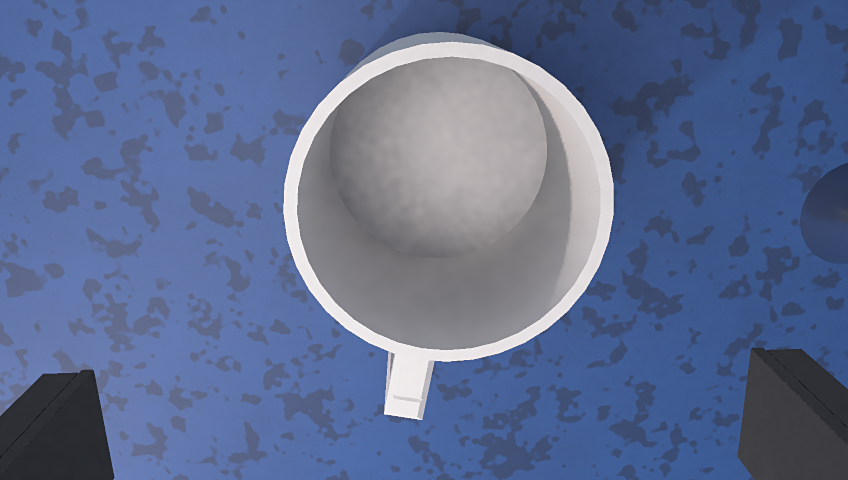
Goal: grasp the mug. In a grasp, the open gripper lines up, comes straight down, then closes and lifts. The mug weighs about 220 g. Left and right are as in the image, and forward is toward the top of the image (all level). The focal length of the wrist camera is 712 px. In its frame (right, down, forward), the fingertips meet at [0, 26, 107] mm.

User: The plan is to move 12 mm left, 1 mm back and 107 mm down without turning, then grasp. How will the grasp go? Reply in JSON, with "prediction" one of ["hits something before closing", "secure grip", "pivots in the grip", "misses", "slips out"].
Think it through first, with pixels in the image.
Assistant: Open fingertips: [213, 224] and [540, 213]
Their height above the table: 59 mm
Way in: clear.
The fingers overlap it by 22 mm from their tips.
Width at the pads: 6 mm
Once gripped, the pads press on it head-on.
Weight: about 220 g
Center of mass: [438, 190], 39 mm horizontally from the middle of where it's gripped
The pads can hold that.
Answer: {"prediction": "secure grip"}
